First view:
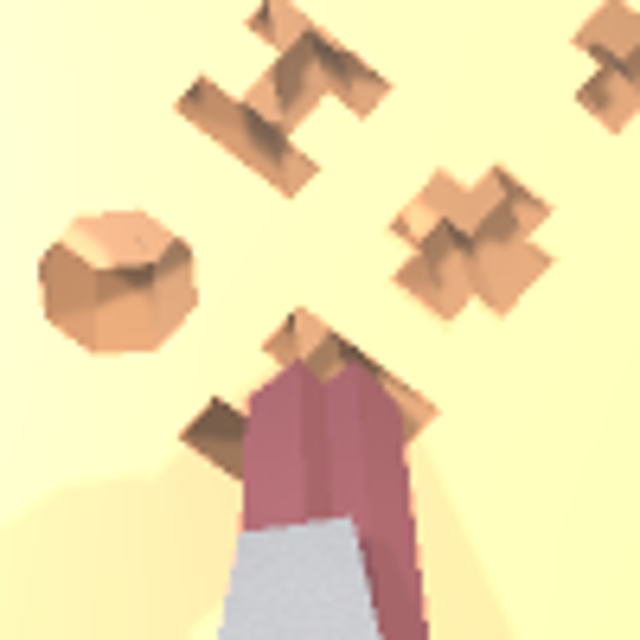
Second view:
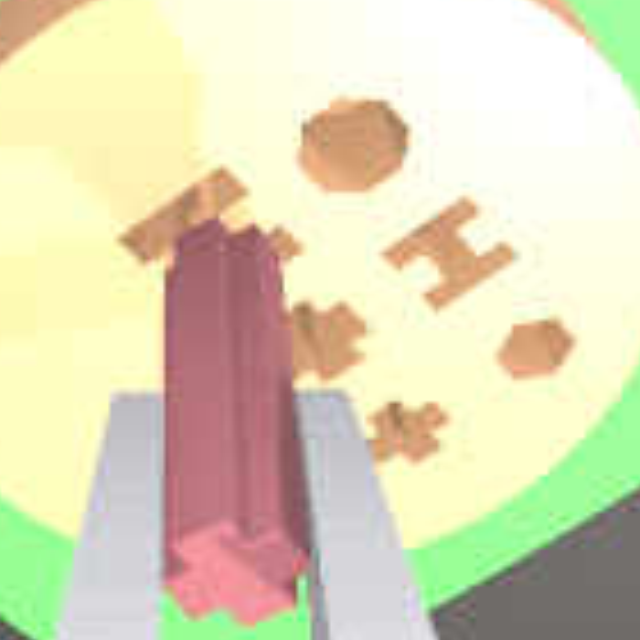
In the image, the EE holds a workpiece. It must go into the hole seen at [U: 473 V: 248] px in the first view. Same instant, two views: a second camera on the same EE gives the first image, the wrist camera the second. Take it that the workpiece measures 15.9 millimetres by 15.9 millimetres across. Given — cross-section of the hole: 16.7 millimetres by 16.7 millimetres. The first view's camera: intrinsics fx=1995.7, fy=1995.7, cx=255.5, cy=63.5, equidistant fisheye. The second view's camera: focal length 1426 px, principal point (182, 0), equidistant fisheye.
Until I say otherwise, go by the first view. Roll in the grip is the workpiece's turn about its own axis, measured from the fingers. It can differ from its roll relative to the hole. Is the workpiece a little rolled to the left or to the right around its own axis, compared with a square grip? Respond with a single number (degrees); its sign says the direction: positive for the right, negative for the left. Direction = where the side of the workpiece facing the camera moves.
-32

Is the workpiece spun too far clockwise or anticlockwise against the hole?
clockwise

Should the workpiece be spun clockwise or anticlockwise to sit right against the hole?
anticlockwise

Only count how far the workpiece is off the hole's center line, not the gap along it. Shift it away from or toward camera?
Toward

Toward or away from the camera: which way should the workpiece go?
Toward the camera

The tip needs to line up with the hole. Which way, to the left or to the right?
Right

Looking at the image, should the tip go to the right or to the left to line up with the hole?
Right

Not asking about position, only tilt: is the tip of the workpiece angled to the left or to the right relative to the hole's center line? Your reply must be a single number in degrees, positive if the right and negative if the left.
5

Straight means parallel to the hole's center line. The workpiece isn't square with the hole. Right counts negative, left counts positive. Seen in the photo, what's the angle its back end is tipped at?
5°

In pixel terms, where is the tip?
(321, 423)

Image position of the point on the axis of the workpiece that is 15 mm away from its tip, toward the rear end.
(325, 501)

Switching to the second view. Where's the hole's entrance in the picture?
(314, 345)

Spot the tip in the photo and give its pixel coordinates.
(222, 263)

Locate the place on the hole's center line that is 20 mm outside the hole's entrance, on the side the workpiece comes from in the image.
(331, 428)

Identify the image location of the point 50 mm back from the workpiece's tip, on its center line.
(232, 478)

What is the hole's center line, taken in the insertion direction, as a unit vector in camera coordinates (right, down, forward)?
[-0.05, -0.43, 0.90]

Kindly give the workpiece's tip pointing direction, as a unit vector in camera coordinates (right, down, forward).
[0.00, -0.36, 0.93]

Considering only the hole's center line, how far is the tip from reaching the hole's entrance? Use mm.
3.1 mm

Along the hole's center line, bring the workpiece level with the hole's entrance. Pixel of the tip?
(220, 251)

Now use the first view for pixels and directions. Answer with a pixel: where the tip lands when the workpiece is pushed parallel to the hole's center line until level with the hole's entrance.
(318, 410)
